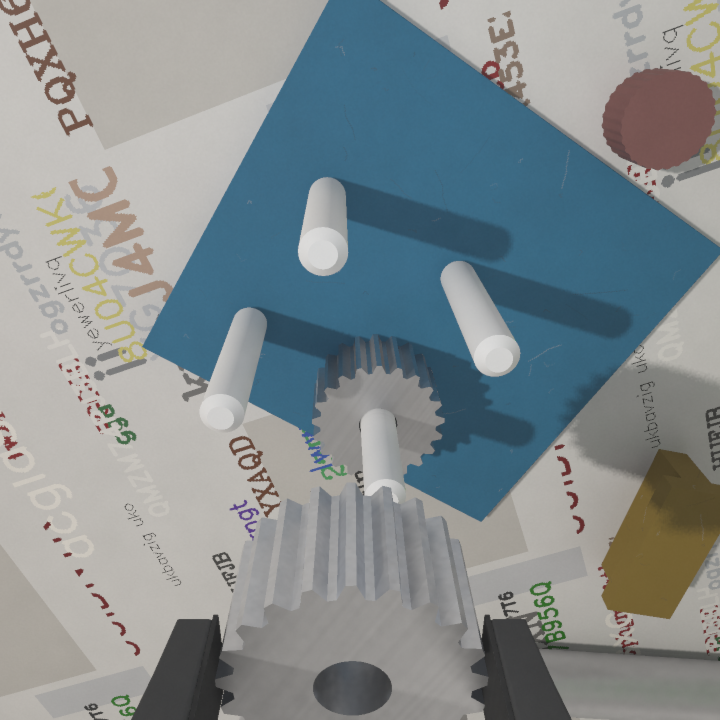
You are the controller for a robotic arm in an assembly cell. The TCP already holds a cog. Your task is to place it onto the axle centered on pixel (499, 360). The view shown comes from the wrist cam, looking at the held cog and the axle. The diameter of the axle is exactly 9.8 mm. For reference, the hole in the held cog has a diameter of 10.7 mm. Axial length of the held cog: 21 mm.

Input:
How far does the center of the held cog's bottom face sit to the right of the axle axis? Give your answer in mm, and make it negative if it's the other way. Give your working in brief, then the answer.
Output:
Leading end at (352, 575), axle at (499, 360)
Gap along the axis ≈ 41.9 mm
Pushed straight on, it lands at (348, 437)
Its miss has a component of 163.6 px left
Scale that way ≈ 4.67 px/mm
Offset = 163.6 / 4.67 = 35.0 mm
Final answer: -35.0
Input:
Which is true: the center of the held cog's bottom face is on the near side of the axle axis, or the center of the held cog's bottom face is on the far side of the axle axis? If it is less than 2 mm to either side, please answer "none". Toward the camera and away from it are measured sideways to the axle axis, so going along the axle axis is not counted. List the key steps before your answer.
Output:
Leading end at (352, 575), axle at (499, 360)
Gap along the axis ≈ 41.9 mm
Pushed straight on, it lands at (348, 437)
Its miss has a component of 42.3 px to the far side
Scale that way ≈ 4.04 px/mm
Offset = 42.3 / 4.04 = 10.5 mm
Final answer: far side
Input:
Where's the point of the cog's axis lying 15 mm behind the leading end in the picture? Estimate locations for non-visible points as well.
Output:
(352, 650)
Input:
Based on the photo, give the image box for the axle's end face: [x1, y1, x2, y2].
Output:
[485, 347, 513, 372]
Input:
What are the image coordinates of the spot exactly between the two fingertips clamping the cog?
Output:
(351, 646)
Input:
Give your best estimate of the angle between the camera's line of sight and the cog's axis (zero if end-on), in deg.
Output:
43
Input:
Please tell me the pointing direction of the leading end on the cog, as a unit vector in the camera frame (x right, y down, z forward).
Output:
[0.00, -0.43, 0.90]
